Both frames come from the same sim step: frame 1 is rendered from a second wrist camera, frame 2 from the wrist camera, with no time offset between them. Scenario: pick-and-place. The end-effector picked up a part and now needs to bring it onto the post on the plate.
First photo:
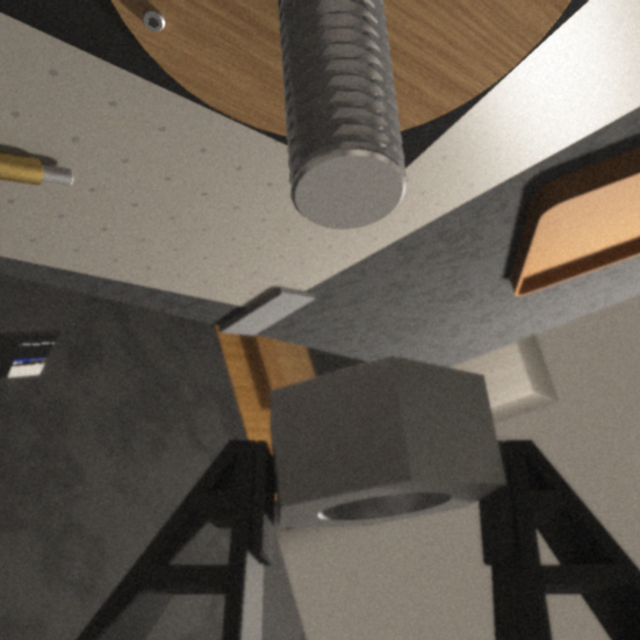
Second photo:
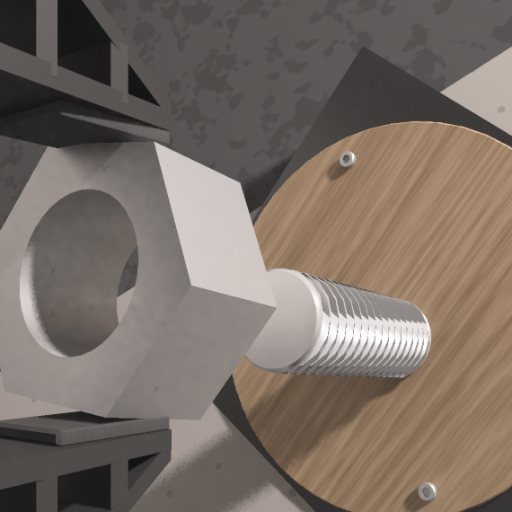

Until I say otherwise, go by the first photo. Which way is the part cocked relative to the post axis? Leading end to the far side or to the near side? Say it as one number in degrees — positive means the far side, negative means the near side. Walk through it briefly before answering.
If it were straight, the part would be seen about 71° from end-on
It's seen about 71° from end-on
Its rear end leans 71 - 71 = 0°
Answer: 0

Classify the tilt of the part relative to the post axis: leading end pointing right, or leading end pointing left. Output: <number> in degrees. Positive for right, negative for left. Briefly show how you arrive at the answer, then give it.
Leading end at (369, 403)
20 mm back along its center line: (384, 505)
If it were straight, that would be at (379, 506)
The difference has a component of 4.7 px right
At about 5.43 px/mm, that's 4.7 / 5.43 = 0.9 mm
Its rear end leans asin(0.9 / 20) = 3° that way, so its leading end points left
Answer: -3

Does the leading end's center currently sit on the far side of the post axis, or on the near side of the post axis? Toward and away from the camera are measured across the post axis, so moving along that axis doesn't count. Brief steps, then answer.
The first photo: leading end at (369, 403), post at (349, 195)
The second photo: leading end at (169, 294), post at (274, 319)
Let g be the gap along the axis, d the offset away from the first photo's camera, and s the offset to the right in the first photo
s ≈ 0.0 mm
In the first photo it looks 37.2 mm out along the axis: 0.79 g + 0.62 d = 37.2
In the second photo it looks 17.9 mm out along the axis: 0.56 g - 0.81 d + 0.18 s = 17.9
Solving: g = 41.8 mm, d = 6.8 mm
Answer: Far side

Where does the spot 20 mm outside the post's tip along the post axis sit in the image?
(357, 284)

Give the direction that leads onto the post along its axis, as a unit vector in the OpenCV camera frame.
[-0.08, -0.96, 0.26]

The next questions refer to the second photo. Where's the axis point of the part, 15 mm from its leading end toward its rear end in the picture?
(103, 278)

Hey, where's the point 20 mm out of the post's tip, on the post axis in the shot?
(218, 310)

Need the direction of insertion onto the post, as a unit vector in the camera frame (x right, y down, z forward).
[0.52, 0.08, 0.85]

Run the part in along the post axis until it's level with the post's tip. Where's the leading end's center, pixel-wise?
(300, 317)

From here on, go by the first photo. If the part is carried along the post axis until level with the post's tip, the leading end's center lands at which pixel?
(351, 216)

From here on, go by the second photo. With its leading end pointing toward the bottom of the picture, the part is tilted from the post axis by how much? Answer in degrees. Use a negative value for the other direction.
2

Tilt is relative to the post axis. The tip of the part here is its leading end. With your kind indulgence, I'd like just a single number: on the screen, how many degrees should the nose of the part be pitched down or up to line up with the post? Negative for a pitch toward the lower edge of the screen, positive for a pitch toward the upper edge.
+2°
